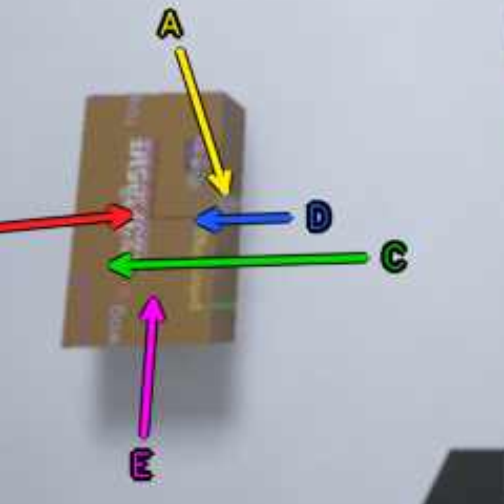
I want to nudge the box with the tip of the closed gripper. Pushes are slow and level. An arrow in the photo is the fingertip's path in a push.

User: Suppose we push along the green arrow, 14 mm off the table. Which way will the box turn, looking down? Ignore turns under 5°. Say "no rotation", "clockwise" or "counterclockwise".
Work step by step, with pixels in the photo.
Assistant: The push goes from (364, 257) to (112, 265).
In the photo, it goes mostly left.
The center of mass is at (160, 219).
The push's line passes below the center of mass.
Pushing left, below the center of mass, turns it clockwise.
Answer: clockwise
